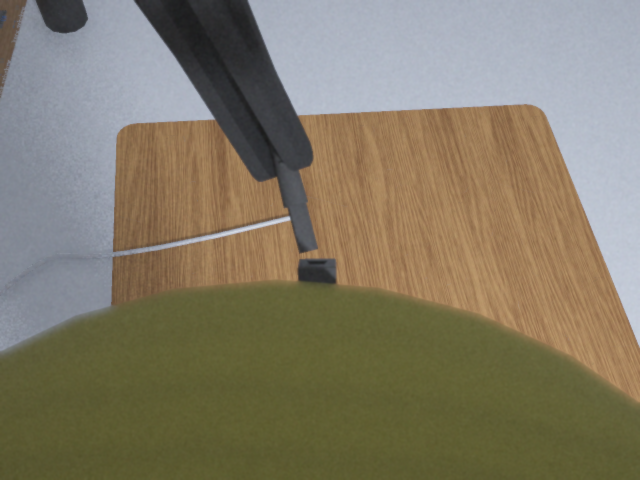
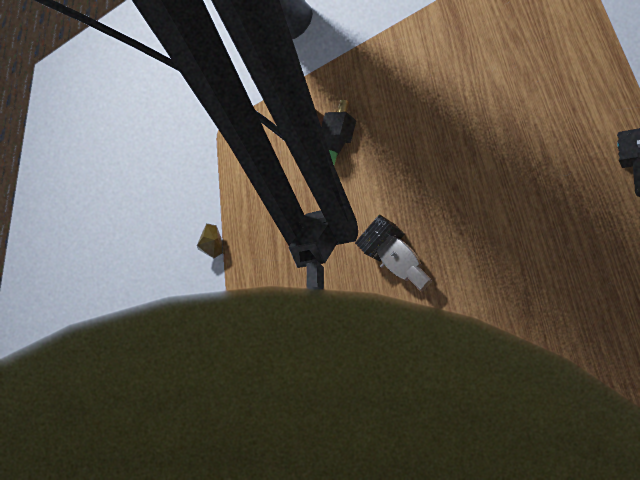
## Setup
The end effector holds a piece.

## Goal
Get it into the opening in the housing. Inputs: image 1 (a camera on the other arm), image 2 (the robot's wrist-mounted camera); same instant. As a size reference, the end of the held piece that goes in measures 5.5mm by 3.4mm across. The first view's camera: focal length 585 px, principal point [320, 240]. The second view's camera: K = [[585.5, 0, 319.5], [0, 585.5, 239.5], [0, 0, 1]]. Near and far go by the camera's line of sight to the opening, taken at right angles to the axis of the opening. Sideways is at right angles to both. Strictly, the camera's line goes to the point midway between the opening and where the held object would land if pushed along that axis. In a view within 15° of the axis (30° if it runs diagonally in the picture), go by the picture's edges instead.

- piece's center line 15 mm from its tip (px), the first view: [294, 199]
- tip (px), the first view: [308, 251]
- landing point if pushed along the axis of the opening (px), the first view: [308, 259]
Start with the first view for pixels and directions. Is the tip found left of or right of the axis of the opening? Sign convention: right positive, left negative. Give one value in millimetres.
-2
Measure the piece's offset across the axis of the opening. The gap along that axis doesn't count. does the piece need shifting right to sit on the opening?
yes
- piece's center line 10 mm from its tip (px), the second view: [313, 287]
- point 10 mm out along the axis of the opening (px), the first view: [316, 226]
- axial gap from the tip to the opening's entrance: 2 mm
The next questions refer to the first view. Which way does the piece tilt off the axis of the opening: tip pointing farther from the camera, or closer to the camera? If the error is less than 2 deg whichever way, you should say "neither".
closer
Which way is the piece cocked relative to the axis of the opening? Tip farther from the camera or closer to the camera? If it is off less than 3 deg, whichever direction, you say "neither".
closer
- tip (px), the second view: [313, 265]
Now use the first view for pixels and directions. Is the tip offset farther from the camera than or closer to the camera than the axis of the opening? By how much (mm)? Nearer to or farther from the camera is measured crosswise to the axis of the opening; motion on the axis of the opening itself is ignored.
3 mm farther
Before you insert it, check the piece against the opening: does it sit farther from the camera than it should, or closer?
Farther
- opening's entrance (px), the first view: [317, 262]
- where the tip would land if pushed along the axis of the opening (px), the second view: [316, 261]
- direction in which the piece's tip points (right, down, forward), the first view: [0.25, 0.97, -0.01]
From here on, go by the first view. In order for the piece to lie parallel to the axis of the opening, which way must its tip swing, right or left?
left
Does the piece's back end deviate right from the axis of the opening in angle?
no
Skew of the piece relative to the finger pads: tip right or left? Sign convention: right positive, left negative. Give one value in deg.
0
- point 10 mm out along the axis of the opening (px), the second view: [295, 272]
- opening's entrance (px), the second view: [306, 255]
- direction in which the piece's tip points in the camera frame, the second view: [-0.01, -0.62, 0.78]
